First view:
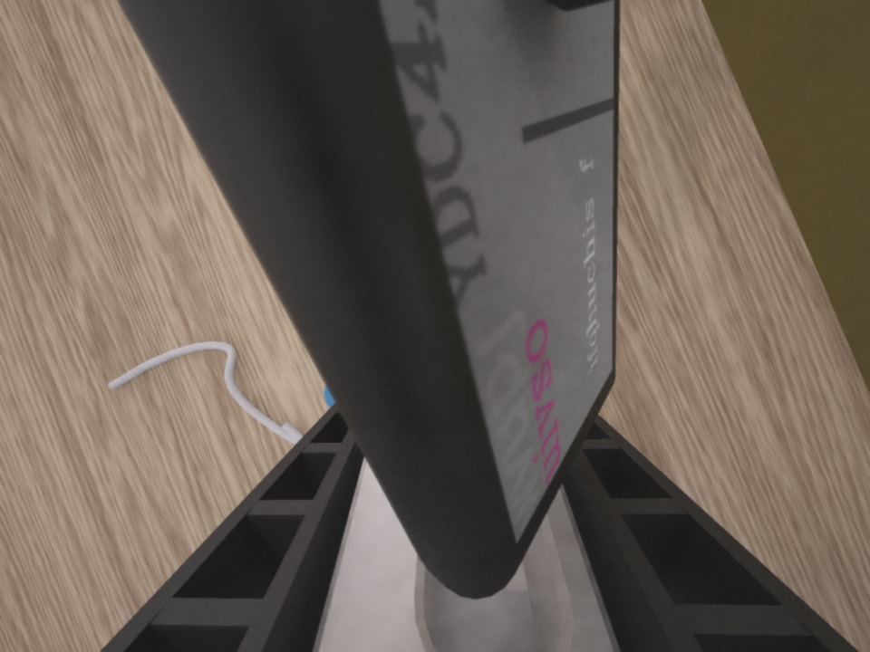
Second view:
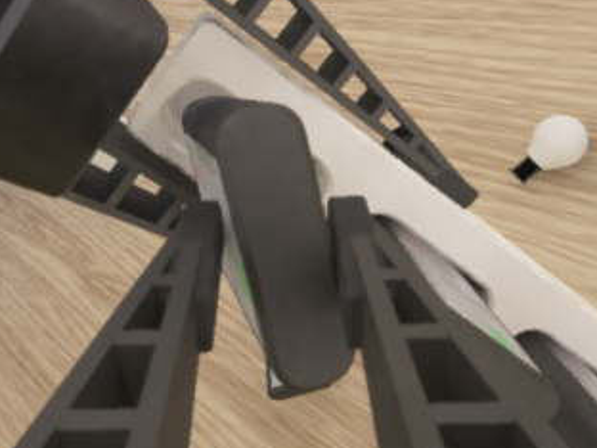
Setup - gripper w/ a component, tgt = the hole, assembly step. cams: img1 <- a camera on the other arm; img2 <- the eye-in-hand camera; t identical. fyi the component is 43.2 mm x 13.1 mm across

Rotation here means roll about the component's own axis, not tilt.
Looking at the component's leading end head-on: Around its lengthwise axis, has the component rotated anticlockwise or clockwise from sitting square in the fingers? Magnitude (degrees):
clockwise, 12°
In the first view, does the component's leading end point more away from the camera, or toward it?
away
